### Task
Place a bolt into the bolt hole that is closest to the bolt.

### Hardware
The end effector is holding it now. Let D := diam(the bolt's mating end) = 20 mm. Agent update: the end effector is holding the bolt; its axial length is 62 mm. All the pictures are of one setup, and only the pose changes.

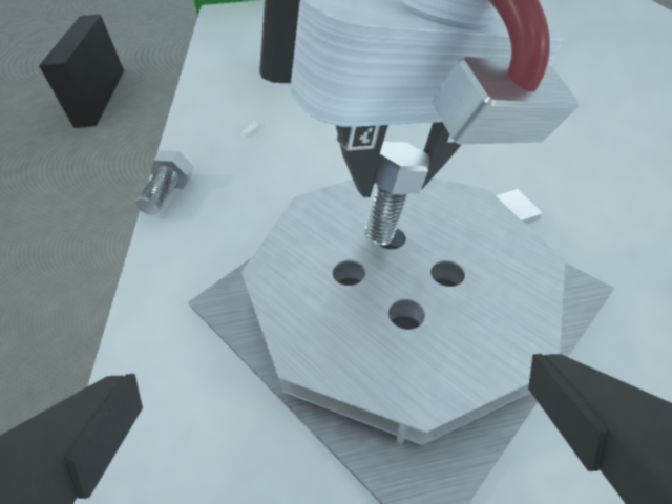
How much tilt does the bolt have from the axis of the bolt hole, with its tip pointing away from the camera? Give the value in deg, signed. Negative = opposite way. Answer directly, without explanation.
-8

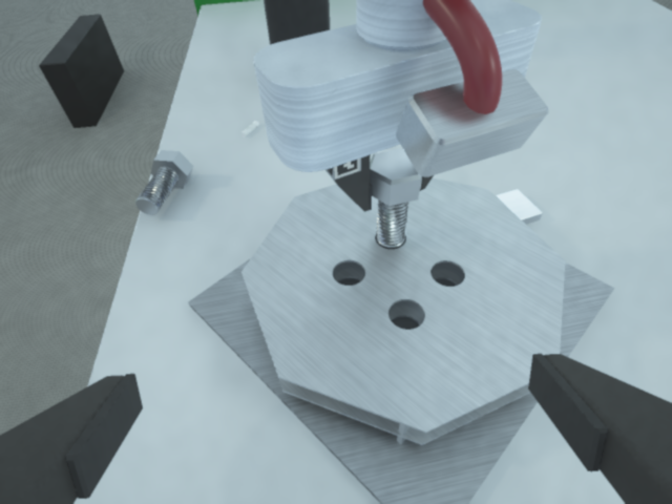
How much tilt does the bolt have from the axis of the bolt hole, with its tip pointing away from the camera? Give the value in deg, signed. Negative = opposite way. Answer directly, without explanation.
0

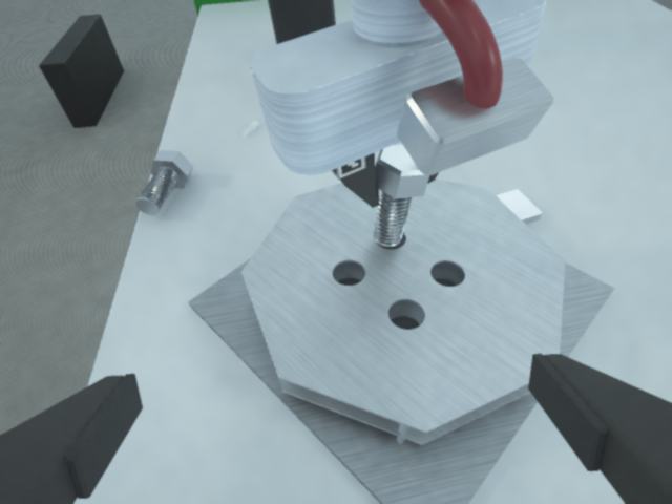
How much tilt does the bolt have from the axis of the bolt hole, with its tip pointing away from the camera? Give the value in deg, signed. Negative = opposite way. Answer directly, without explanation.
-5

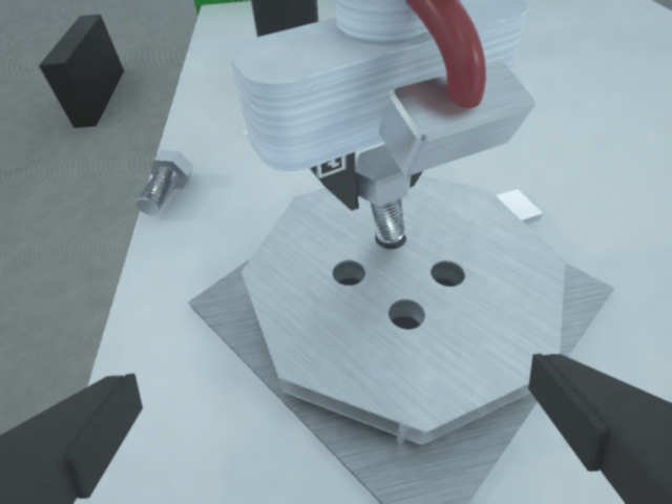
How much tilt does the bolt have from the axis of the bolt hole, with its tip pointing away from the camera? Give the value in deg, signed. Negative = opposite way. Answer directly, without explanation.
5

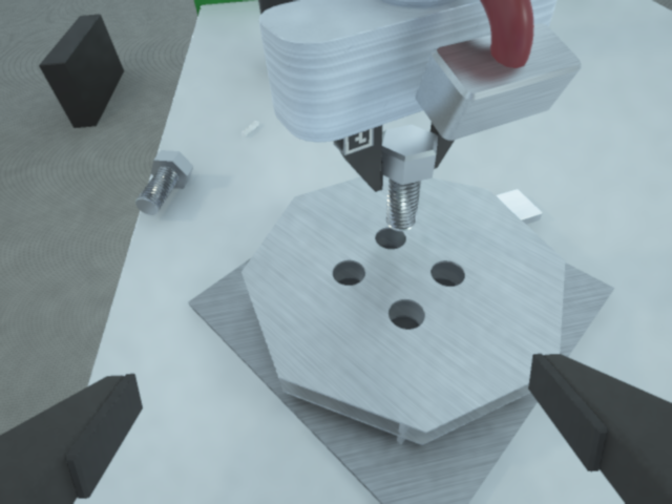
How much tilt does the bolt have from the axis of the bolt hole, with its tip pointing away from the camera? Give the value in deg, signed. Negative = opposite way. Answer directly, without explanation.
0

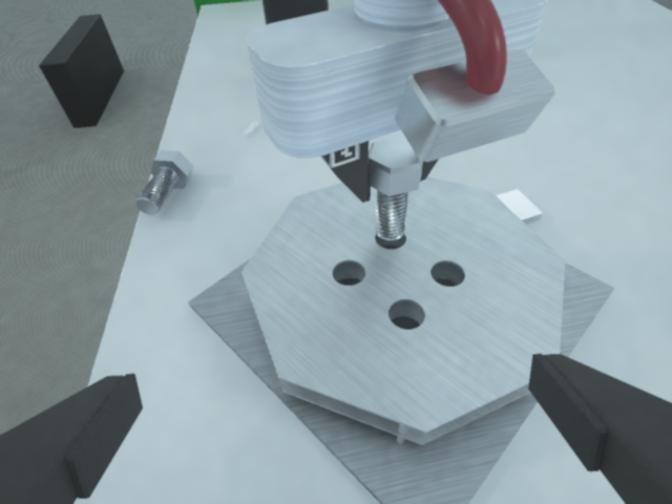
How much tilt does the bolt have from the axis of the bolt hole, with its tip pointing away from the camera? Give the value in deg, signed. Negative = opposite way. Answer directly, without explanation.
0
